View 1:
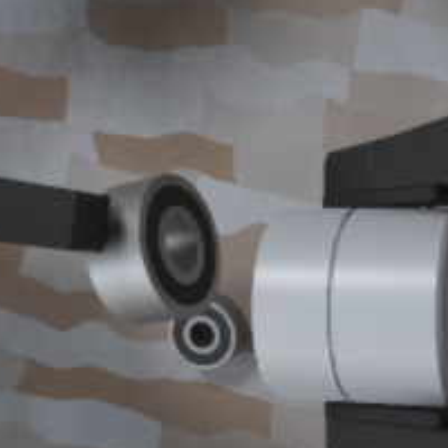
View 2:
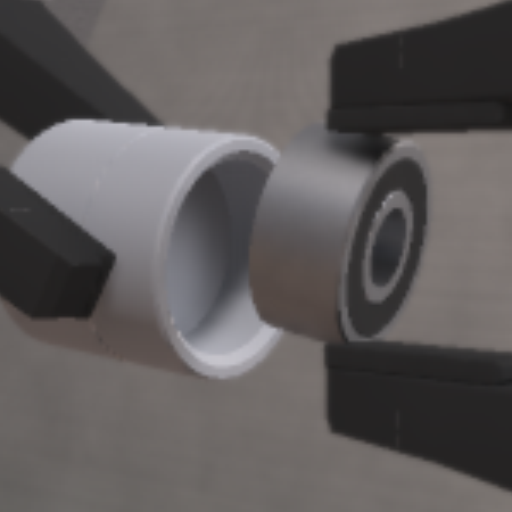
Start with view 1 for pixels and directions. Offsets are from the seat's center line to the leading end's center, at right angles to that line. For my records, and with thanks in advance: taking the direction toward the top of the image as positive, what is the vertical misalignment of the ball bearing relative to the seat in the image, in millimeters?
+7.7 mm
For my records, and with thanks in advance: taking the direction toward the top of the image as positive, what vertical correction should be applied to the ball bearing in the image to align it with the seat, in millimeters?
-7.7 mm
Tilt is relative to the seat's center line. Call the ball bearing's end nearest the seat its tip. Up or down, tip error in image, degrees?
Up 9.5°
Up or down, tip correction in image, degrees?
Down 9.5°
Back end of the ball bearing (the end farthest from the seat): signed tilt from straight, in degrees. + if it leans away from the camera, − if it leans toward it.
7.2°
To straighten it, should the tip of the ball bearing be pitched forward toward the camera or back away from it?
The tip should be pitched back away from the camera.
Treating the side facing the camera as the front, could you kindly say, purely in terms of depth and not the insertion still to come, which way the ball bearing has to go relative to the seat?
Toward the back
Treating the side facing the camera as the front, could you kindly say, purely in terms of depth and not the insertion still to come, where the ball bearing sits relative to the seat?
In front of it
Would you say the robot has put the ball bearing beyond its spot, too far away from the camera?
No
